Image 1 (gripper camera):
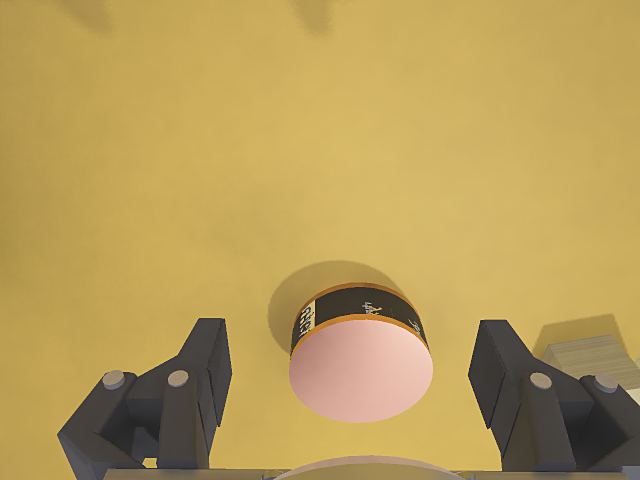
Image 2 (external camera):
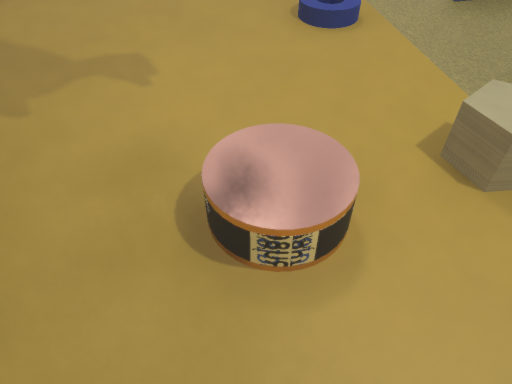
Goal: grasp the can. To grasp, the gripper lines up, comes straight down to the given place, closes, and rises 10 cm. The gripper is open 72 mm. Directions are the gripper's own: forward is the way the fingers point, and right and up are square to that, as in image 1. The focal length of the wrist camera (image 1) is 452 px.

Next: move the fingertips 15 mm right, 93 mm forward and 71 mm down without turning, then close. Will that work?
No.

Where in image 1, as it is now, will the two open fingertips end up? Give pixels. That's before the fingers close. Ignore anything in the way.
(299, 324) and (430, 324)

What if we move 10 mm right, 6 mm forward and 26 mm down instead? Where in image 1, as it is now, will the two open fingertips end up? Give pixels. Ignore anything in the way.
(269, 392) and (484, 394)

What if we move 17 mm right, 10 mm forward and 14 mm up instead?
(287, 286) and (529, 288)

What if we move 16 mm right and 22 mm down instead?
(286, 397) and (512, 399)

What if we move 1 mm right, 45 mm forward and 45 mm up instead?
(243, 151) and (461, 152)

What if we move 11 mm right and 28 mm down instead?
(272, 411) and (494, 413)

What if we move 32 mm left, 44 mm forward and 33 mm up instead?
(147, 184) and (358, 185)

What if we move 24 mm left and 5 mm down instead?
(149, 359) and (389, 360)

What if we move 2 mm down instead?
(229, 353) and (472, 354)
